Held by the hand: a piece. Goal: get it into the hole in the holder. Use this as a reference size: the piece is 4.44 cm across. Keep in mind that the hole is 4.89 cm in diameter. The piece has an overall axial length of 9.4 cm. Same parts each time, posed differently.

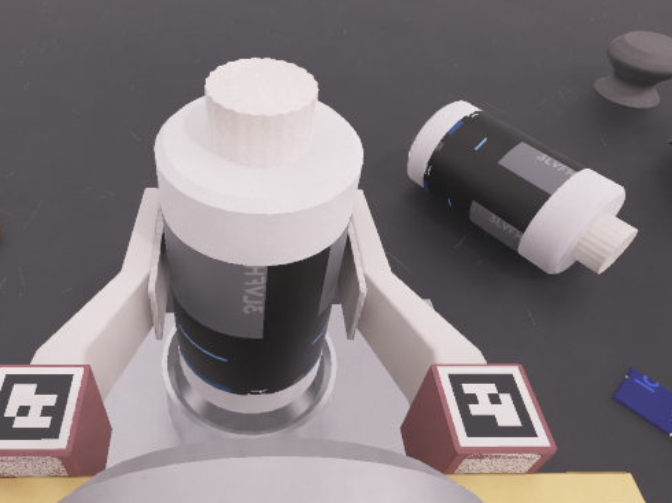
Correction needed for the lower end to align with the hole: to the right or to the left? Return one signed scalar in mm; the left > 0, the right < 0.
0
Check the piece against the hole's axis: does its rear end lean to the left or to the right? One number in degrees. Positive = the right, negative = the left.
0
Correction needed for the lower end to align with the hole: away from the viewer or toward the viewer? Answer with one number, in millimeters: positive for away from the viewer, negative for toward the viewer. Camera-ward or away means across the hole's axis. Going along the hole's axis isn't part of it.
0
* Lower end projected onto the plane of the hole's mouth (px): [249, 356]
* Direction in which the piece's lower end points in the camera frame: [-0.02, 0.70, 0.71]

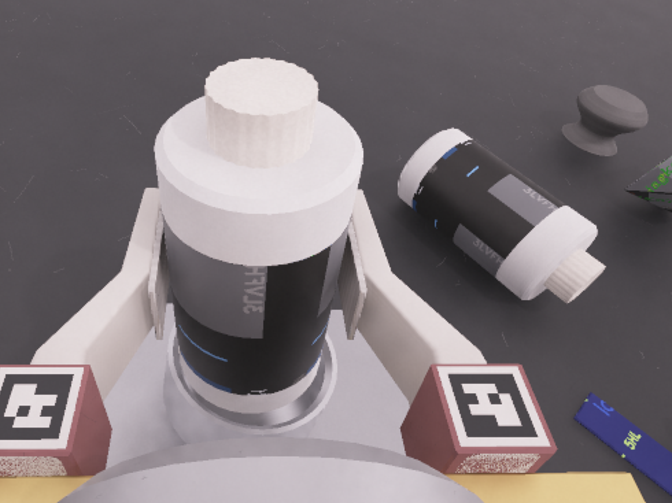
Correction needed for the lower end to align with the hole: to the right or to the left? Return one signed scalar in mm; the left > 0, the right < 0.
-1
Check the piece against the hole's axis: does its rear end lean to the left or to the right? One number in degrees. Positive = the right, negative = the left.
-8
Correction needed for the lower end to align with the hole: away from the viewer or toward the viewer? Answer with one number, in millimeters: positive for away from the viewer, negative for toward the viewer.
+3
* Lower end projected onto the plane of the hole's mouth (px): [247, 357]
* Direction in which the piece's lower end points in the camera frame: [-0.02, 0.70, 0.71]

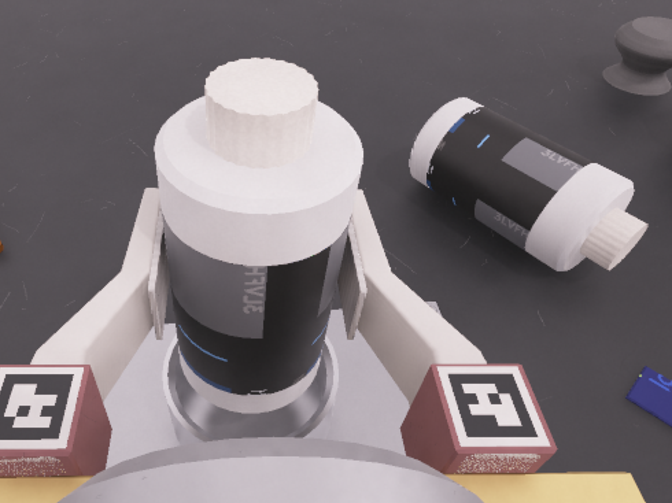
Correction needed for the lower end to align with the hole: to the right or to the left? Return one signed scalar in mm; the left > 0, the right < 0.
0
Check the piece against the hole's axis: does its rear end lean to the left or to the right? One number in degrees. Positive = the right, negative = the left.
+2
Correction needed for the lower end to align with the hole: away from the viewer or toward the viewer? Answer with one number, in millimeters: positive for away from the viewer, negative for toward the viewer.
-3
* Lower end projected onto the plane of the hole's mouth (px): [249, 358]
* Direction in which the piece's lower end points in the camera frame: [-0.02, 0.70, 0.71]

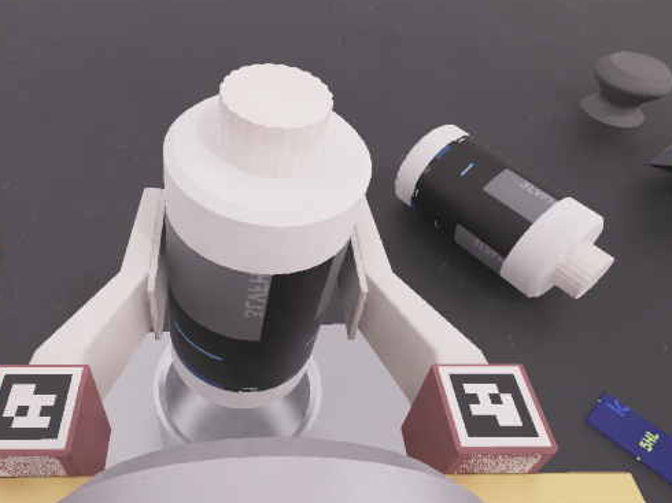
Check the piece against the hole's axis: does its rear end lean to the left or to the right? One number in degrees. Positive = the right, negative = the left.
+2
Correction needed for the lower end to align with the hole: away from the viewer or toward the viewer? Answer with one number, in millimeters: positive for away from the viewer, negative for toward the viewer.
-5
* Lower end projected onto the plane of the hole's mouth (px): [238, 368]
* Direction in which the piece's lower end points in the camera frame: [-0.09, 0.66, 0.74]

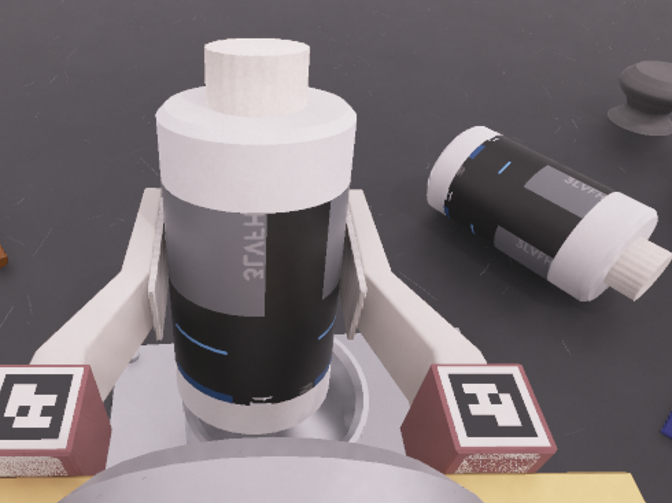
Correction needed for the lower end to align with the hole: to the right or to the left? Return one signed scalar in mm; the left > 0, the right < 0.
-7
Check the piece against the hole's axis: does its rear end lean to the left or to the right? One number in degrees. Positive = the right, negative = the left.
-2
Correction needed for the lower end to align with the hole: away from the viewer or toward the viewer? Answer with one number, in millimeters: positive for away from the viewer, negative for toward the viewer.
+1
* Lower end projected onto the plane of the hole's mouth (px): [252, 387]
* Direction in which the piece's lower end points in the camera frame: [-0.01, 0.87, 0.49]

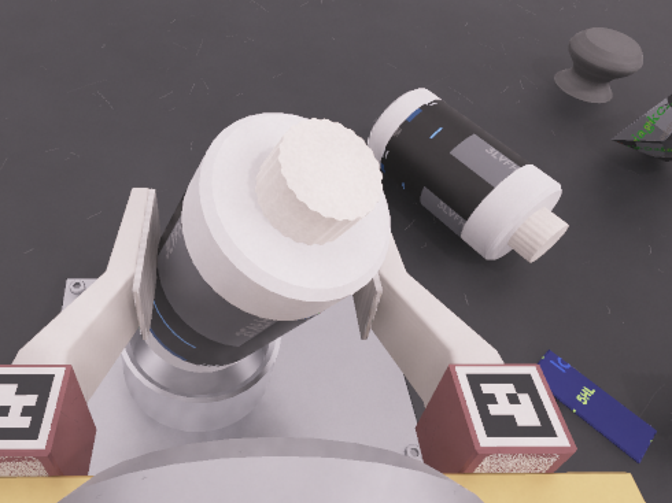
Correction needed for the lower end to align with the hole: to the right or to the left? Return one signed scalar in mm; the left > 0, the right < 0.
-1
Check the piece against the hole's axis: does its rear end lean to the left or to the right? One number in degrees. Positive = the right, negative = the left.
+15
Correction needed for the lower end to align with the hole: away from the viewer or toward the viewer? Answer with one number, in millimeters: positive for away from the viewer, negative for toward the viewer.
-3
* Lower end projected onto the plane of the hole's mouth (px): [198, 318]
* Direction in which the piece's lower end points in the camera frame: [-0.35, 0.38, 0.86]

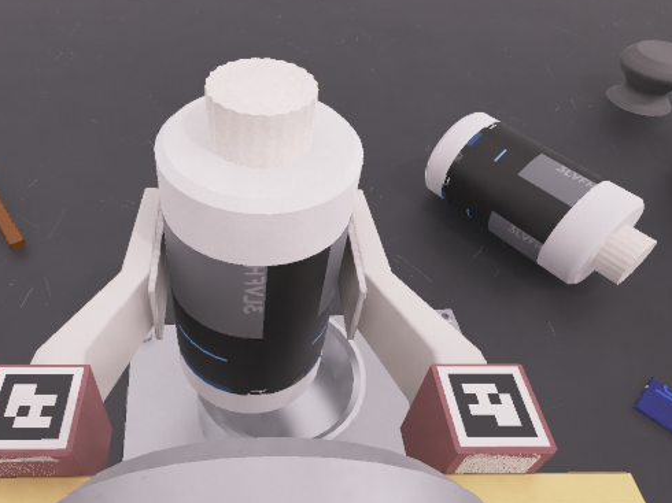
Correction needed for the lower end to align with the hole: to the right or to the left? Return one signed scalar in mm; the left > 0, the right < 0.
-10
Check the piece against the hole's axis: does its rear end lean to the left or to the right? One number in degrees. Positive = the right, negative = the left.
0
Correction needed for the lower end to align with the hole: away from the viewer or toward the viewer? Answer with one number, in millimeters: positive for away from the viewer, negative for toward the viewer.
0
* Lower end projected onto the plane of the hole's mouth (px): [249, 365]
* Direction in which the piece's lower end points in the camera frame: [-0.02, 0.70, 0.71]

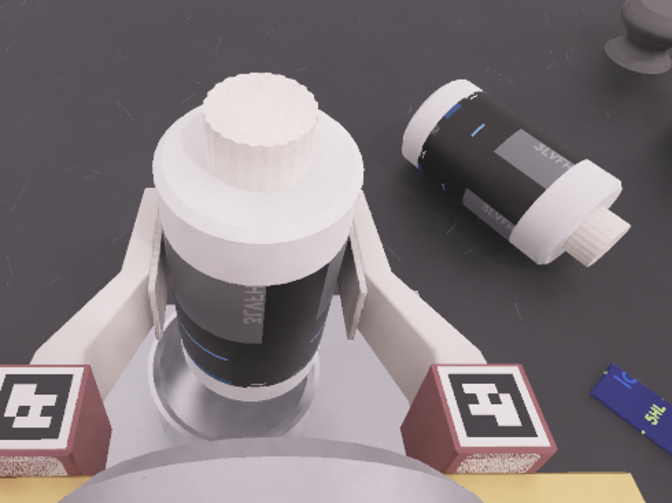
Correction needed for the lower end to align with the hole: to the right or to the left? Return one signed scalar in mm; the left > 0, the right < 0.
+5
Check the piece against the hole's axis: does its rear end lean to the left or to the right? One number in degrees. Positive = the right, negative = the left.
0
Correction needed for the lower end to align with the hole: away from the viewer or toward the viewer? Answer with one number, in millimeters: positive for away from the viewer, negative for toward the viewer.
-6
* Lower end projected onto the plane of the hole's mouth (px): [249, 344]
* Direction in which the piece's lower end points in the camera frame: [-0.02, 0.61, 0.79]
